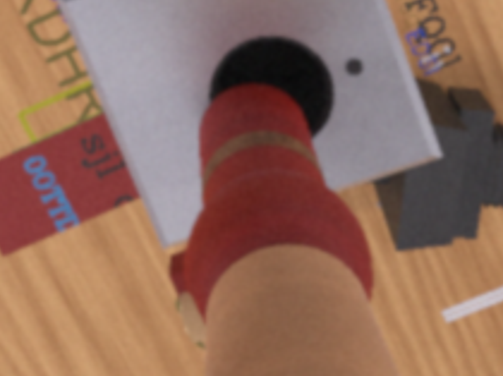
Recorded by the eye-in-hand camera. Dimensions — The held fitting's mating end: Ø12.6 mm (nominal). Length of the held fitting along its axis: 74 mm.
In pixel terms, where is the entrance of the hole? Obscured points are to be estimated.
(271, 95)
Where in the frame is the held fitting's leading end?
(252, 133)
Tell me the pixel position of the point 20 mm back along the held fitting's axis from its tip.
(269, 226)
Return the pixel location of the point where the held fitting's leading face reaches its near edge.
(246, 85)
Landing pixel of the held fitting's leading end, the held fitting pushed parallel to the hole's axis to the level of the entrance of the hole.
(251, 127)
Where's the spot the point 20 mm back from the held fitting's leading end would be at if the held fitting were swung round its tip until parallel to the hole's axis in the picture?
(260, 225)
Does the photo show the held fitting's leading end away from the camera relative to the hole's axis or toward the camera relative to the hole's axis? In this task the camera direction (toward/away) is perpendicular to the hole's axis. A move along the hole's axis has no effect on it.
Away
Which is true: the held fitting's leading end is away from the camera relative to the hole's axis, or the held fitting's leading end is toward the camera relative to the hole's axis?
Away
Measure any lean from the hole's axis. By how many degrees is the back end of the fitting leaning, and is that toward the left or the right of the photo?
2°, toward the right.
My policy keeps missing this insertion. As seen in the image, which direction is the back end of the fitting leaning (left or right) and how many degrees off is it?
Right, 2 degrees
